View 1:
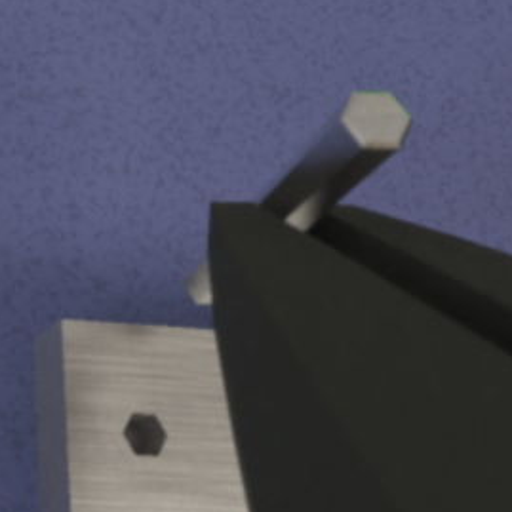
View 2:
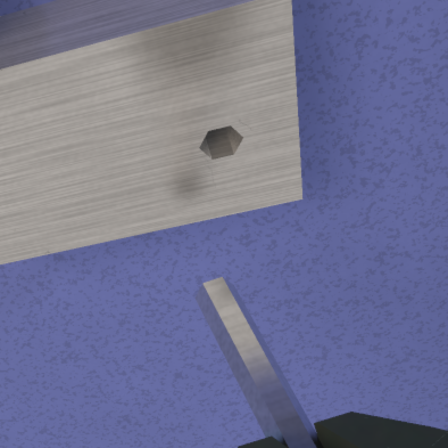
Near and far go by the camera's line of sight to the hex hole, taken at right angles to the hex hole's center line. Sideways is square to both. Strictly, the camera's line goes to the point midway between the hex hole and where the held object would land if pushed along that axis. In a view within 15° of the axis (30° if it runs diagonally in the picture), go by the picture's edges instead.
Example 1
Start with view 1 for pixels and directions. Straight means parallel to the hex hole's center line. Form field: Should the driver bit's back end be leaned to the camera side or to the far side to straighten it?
The back end should be leaned 9.1° to the far side.
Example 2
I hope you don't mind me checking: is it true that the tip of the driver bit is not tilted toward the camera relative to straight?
Yes
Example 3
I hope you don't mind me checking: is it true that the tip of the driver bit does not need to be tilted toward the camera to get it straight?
No
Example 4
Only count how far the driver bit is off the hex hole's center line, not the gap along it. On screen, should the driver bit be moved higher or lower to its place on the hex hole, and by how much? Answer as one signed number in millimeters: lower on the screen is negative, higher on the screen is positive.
-15 mm
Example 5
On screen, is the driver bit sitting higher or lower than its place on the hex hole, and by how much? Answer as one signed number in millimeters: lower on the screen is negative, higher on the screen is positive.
+15 mm
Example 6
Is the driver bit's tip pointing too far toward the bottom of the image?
Yes
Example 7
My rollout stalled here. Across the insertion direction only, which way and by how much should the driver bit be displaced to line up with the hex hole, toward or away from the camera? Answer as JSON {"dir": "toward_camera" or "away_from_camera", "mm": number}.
{"dir": "toward_camera", "mm": 13}
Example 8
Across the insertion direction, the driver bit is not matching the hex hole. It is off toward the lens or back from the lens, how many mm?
Back from the lens, 13 mm.
